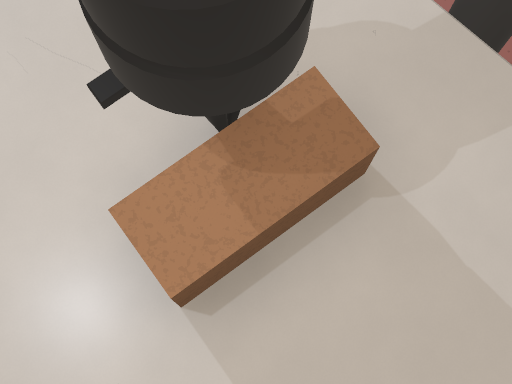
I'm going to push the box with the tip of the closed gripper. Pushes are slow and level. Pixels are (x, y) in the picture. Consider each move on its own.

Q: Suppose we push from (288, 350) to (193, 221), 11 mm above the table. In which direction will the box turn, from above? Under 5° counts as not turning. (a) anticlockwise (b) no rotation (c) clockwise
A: c

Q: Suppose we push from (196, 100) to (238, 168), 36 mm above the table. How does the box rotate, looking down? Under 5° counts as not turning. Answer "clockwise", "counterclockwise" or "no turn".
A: no turn

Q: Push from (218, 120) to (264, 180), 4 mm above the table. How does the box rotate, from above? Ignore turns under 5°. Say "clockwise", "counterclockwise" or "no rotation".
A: clockwise

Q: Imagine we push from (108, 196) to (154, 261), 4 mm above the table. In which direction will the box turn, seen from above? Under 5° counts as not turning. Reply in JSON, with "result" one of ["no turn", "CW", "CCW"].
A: {"result": "CCW"}

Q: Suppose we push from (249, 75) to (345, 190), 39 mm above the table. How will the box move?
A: It slides, and turns clockwise by about 50° (seen from above).

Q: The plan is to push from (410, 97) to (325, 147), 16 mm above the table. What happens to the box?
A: It slides along with almost no turn.
